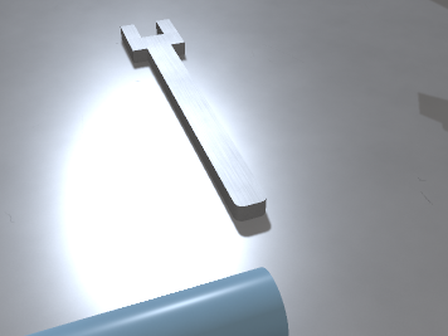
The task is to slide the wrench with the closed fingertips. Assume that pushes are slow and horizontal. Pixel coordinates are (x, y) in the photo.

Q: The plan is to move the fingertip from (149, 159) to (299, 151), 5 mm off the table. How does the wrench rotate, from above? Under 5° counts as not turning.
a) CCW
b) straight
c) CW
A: a
